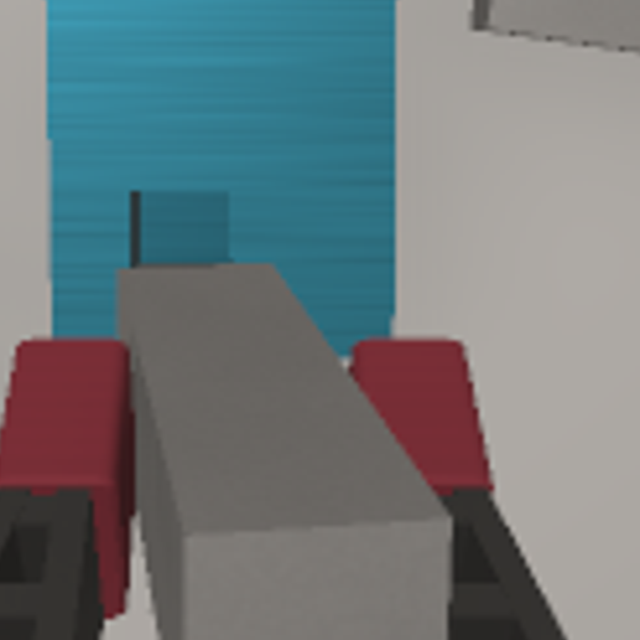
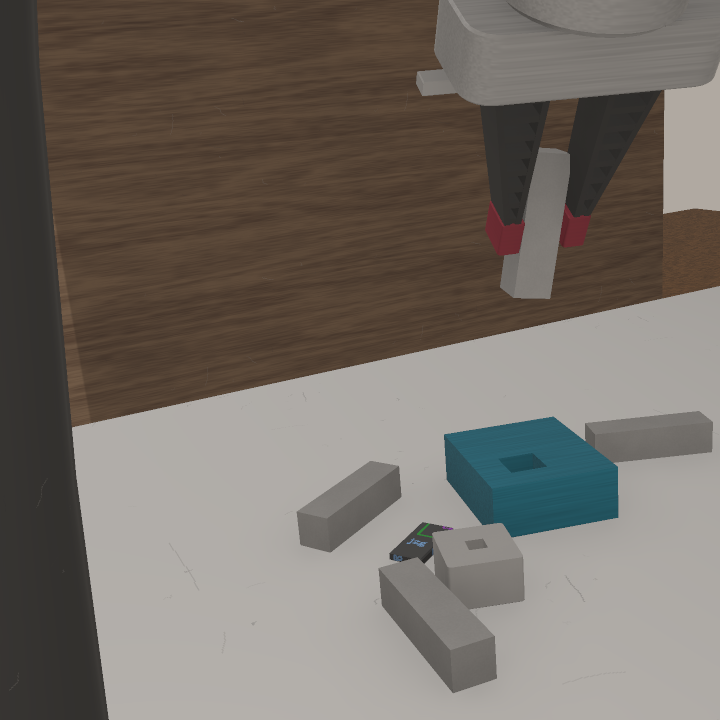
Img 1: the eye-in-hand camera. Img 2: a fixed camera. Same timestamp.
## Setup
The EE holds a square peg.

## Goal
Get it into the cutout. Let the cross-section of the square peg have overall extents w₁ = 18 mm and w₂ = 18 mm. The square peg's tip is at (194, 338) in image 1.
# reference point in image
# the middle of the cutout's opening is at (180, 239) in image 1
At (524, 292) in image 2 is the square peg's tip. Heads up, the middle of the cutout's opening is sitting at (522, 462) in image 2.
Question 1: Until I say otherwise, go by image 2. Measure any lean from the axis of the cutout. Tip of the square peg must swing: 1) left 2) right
2
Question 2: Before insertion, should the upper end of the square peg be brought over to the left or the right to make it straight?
left
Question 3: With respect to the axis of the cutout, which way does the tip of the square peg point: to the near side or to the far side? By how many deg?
far side, 2 degrees
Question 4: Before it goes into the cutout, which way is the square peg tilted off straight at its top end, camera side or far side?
Camera side
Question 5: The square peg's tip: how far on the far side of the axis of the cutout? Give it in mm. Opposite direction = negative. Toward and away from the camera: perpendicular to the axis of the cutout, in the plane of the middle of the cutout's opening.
+4
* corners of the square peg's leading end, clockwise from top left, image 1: (117, 267), (271, 262), (269, 406), (118, 414)
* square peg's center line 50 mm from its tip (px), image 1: (273, 538)
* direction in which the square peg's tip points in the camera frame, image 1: [-0.15, -0.18, 0.97]
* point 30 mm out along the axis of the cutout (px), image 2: (520, 405)
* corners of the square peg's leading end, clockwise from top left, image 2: (499, 287), (535, 288), (550, 298), (513, 298)
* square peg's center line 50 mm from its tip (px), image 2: (540, 186)
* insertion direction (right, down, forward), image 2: [0.08, 0.95, 0.29]
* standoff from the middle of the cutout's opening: 85 mm
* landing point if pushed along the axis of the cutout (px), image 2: (530, 459)
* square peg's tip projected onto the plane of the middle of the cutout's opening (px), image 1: (207, 229)
